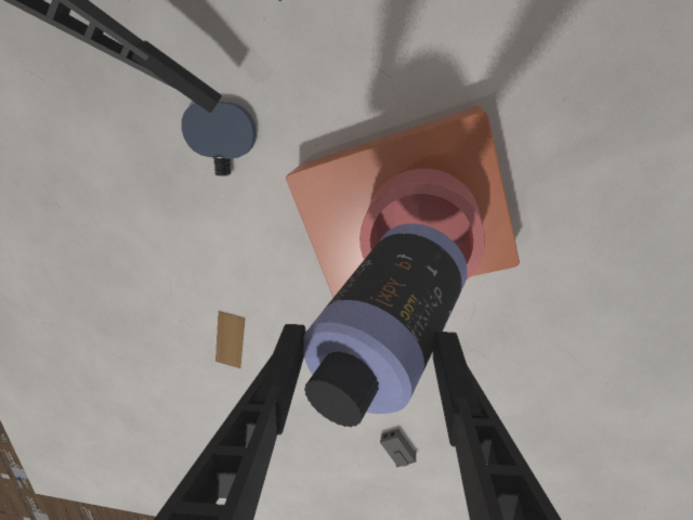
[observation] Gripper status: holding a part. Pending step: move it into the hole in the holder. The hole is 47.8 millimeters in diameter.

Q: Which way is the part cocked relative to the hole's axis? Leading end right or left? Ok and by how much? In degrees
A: right, 18 deg
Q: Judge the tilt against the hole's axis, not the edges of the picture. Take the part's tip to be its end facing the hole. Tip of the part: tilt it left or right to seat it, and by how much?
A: Left by 18°
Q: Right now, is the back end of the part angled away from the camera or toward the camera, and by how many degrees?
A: Away from the camera, 11 degrees
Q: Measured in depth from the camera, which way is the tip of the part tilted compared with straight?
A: Toward the camera
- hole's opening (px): (420, 243)
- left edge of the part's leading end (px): (383, 251)
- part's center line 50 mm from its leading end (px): (371, 341)
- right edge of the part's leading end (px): (463, 272)
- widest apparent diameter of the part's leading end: 84 px
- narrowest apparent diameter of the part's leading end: 64 px
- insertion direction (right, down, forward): [0.19, -0.42, 0.89]
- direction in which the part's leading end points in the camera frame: [0.47, -0.54, 0.70]
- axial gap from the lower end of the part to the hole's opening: 20.4 mm
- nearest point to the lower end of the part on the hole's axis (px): (419, 262)
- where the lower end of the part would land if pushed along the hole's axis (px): (423, 243)
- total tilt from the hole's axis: 21 deg
